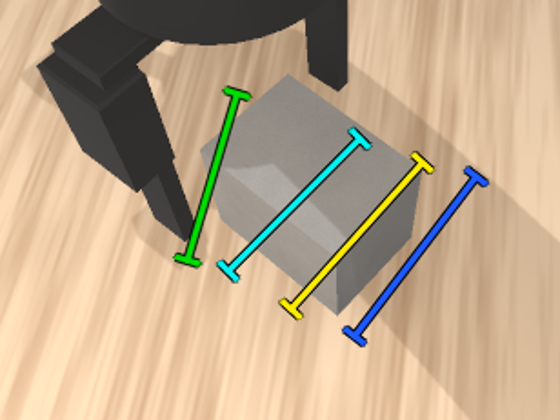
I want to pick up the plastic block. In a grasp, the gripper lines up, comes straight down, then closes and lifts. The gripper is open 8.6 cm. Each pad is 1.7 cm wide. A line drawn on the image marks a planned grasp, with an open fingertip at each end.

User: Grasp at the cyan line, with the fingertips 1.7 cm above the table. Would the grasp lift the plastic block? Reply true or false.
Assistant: true
